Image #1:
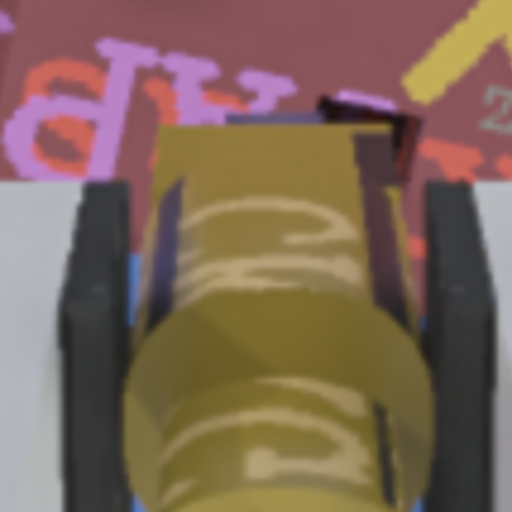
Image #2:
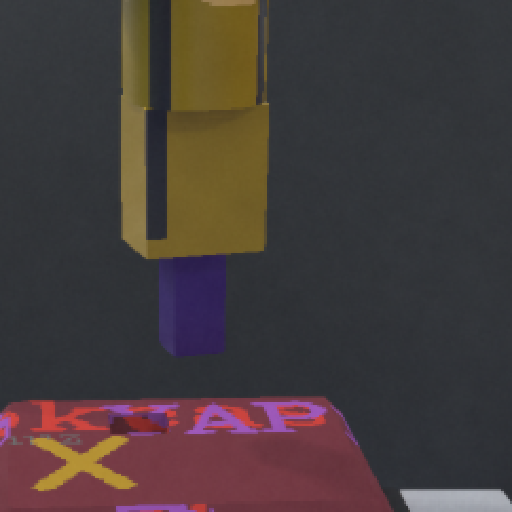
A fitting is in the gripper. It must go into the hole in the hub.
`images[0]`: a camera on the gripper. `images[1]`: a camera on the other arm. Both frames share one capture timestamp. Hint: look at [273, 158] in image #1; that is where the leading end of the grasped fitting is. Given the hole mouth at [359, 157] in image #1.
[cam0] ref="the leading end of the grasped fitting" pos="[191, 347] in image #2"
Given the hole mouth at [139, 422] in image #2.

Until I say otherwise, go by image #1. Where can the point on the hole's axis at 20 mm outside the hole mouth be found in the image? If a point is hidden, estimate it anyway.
[369, 258]
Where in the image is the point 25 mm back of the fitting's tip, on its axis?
[276, 295]
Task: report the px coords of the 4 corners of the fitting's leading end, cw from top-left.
[224, 111], [322, 111], [321, 205], [224, 206]
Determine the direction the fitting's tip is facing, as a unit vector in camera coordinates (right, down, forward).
[0.01, -0.29, 0.96]
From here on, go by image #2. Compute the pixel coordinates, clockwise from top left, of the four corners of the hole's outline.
[108, 413], [165, 412], [170, 432], [111, 433]
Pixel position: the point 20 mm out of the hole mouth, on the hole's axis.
[139, 207]
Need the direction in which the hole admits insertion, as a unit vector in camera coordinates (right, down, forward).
[-0.01, 0.90, 0.43]
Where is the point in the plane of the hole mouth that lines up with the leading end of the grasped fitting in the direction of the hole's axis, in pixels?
[189, 424]
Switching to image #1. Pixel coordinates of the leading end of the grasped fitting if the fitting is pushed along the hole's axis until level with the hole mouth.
[273, 125]
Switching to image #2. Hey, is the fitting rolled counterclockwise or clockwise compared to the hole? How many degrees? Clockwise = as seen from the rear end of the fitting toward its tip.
12.7° counterclockwise
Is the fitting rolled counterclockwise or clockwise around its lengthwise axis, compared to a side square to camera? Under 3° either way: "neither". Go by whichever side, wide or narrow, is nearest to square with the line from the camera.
Counterclockwise
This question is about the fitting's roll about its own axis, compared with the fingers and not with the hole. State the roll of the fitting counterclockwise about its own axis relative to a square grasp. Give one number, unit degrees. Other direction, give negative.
0.0
